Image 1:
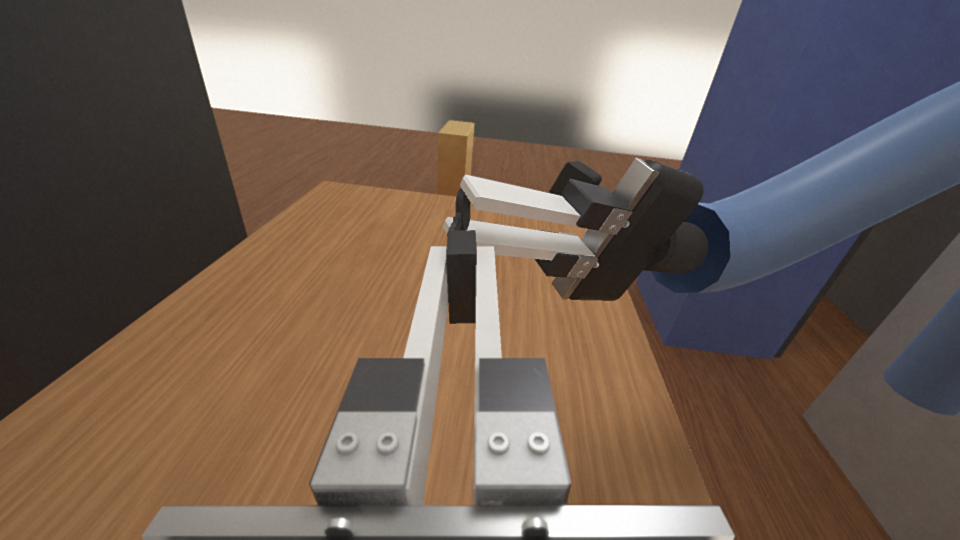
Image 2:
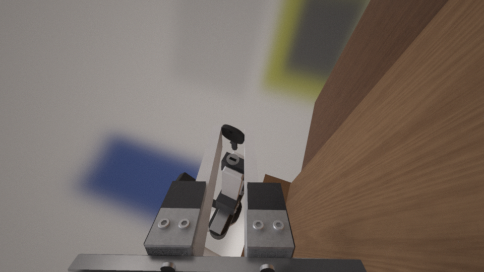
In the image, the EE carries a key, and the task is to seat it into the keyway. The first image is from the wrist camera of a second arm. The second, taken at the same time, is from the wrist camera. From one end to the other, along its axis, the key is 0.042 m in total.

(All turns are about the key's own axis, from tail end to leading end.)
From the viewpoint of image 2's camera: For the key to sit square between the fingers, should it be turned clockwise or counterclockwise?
counterclockwise
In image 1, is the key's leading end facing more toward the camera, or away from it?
toward
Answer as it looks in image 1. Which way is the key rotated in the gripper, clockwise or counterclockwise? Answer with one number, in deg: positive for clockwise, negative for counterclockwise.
-26
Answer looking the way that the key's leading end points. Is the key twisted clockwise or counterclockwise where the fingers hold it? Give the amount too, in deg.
26° clockwise
